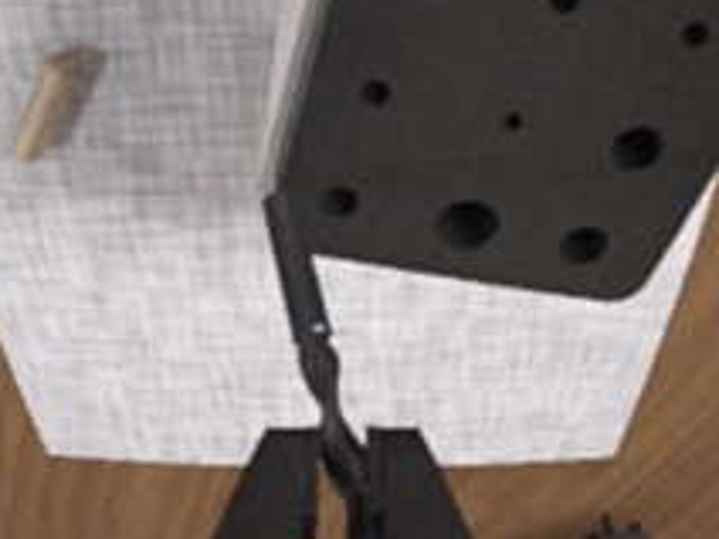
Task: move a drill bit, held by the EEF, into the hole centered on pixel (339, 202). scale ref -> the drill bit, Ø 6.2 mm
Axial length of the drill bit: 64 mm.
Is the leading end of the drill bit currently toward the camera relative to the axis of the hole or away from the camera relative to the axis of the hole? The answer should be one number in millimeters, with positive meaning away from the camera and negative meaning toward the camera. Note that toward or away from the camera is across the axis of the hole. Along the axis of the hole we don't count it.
-2.6

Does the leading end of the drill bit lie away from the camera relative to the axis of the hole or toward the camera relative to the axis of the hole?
Toward

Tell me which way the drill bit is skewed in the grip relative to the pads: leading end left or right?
Left

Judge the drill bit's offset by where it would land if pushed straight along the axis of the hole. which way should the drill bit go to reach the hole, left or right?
right

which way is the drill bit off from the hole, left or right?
left

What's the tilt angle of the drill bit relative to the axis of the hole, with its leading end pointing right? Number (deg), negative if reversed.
-13

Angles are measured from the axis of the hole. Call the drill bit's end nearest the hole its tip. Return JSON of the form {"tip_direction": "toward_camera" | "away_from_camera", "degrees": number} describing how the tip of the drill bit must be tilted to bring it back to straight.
{"tip_direction": "away_from_camera", "degrees": 6}

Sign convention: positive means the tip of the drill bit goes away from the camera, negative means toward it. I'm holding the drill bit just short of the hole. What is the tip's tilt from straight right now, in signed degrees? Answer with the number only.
-6

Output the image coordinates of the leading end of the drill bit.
[278, 199]

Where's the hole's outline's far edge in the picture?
[337, 217]

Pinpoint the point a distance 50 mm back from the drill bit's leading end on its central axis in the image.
[346, 468]

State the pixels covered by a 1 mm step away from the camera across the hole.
4.4

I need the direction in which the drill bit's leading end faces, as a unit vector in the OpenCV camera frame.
[-0.22, -0.66, 0.72]

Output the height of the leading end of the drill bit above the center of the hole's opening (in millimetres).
3.0 mm

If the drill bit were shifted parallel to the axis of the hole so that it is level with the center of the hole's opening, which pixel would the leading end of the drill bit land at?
[279, 188]
